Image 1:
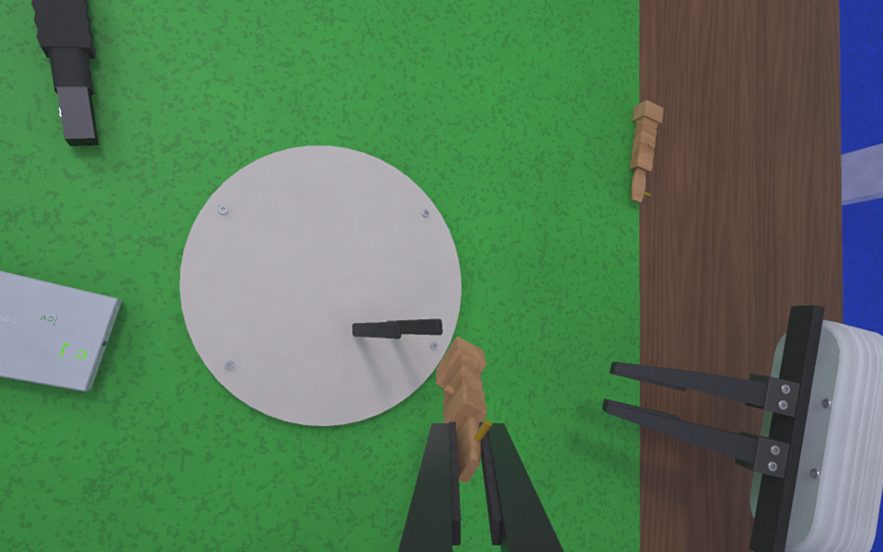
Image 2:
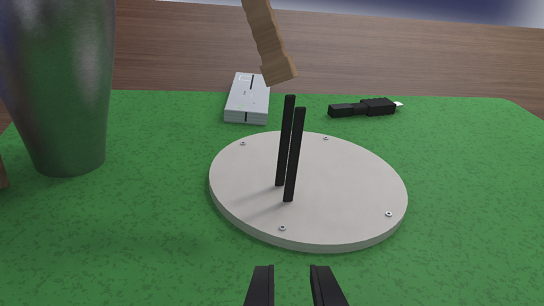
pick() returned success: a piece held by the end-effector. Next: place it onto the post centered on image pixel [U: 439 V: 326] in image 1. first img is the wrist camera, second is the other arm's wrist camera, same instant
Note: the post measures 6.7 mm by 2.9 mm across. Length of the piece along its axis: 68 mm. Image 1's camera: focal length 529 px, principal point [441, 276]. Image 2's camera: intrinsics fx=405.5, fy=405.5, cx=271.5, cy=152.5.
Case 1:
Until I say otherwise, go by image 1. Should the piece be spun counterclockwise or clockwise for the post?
Counterclockwise
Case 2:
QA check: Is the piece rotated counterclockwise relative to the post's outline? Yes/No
No
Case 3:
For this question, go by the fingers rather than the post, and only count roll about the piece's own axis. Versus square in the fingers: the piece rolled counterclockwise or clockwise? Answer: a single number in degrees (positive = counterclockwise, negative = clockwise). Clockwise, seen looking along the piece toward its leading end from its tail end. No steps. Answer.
-30
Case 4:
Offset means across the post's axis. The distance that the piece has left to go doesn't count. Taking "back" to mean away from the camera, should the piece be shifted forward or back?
forward
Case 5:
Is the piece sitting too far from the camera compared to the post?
Yes
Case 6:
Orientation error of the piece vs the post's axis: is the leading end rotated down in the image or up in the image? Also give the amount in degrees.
up, 21°
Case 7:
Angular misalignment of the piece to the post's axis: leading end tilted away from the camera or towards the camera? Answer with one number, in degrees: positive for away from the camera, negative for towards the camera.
23
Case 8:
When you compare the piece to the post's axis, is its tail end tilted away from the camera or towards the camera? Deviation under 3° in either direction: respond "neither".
towards
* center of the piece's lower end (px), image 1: [459, 360]
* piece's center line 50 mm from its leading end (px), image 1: [465, 432]
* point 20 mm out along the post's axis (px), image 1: [462, 326]
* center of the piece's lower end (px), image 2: [282, 81]
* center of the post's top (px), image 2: [300, 107]
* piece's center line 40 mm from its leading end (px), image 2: [257, 5]
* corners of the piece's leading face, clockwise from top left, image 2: [266, 87], [272, 84], [298, 75], [294, 78]
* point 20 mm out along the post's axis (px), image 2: [305, 72]
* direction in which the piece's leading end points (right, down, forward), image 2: [0.33, 0.92, 0.19]
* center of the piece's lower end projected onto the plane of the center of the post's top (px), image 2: [279, 108]
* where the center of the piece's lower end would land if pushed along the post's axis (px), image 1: [443, 358]
